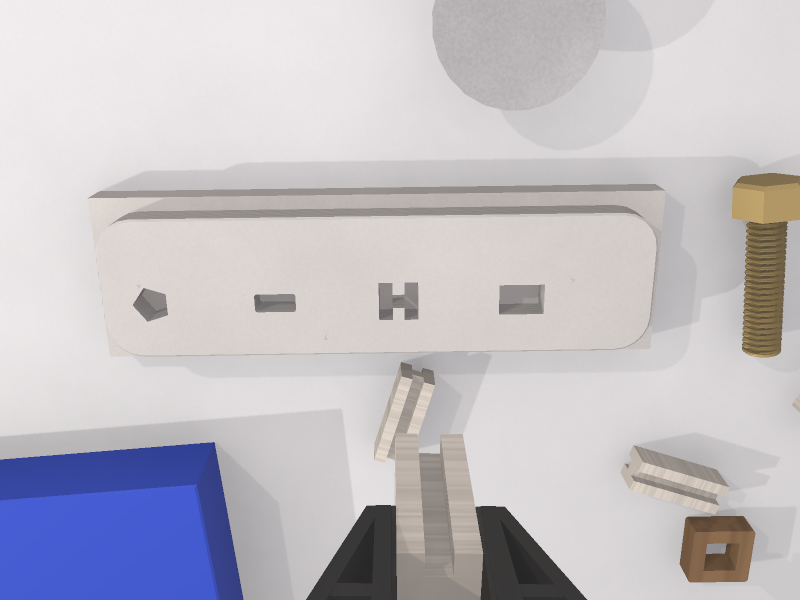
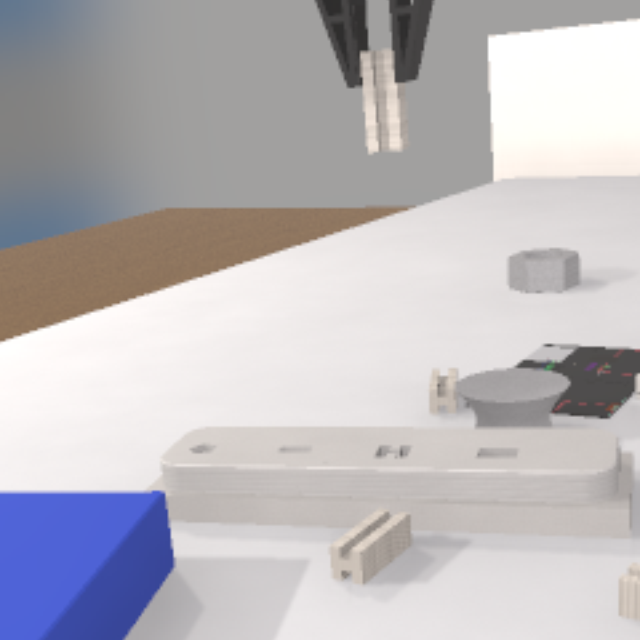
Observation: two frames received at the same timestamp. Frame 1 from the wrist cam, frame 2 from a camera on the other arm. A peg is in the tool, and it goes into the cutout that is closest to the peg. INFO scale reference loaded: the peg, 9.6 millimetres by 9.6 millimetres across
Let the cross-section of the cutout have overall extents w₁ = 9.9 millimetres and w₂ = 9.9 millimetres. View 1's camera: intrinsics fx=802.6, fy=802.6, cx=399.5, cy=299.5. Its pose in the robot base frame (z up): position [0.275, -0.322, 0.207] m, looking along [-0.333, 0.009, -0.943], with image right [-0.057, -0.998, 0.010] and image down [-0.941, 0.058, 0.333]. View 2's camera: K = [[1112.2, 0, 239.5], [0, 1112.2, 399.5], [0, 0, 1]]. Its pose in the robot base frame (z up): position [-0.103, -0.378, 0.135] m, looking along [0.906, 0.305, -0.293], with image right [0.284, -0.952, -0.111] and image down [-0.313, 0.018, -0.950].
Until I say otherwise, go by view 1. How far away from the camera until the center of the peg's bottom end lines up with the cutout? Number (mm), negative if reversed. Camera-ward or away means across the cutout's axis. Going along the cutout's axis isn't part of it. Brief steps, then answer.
View 1: tip at x=428, y=463, cutout at x=398, y=301
View 2: tip at x=388, y=149, cutout at x=393, y=451
Let g be the gap along the axis, d the offset away from view 1's camera, and s the offset to the right in view 1
s ≈ 3.8 mm
In view 1 it looks 23.4 mm out along the axis: 0.33 g + 0.94 d - 0.03 s = 23.4
In view 2 it looks 84.6 mm out along the axis: 0.94 g - 0.34 d - 0.07 s = 84.6
Solving: g = 88.1 mm, d = -5.9 mm
Answer: 5.9
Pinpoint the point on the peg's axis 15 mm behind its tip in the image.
x=433, y=525
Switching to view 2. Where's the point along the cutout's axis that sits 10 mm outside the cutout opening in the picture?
x=391, y=419
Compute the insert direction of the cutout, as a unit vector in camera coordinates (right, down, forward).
[0.11, 0.95, 0.29]
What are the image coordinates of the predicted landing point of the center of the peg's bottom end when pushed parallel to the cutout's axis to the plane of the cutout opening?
x=409, y=443
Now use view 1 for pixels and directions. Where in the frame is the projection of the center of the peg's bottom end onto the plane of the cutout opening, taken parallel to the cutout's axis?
x=412, y=276
